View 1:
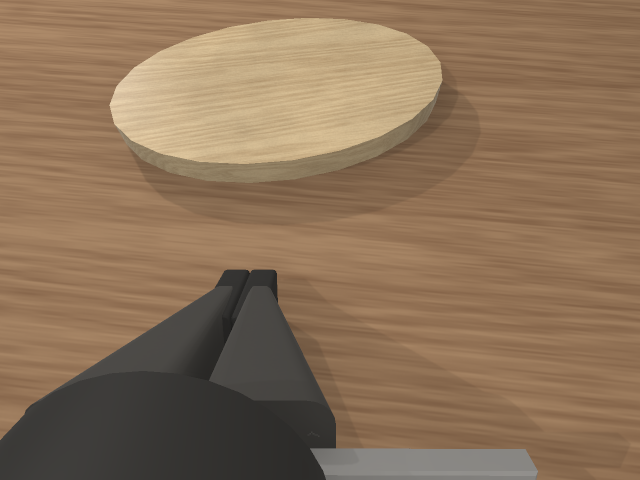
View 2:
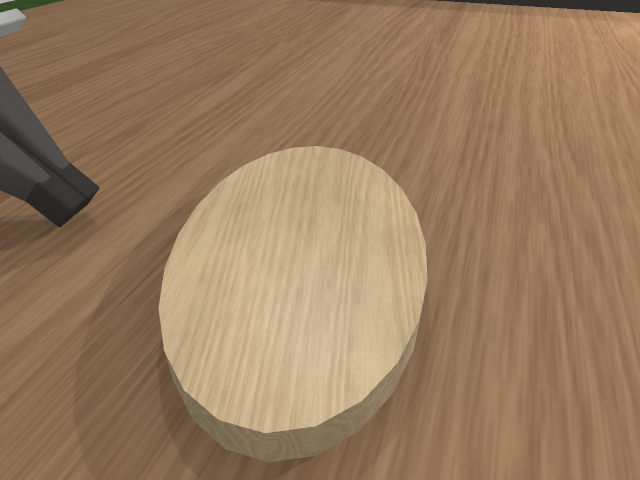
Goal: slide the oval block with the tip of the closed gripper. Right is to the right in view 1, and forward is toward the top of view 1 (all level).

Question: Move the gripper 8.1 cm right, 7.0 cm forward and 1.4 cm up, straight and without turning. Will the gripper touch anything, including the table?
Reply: No.

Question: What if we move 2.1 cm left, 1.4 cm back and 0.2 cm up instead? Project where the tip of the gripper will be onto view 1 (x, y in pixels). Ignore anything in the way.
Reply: (186, 324)
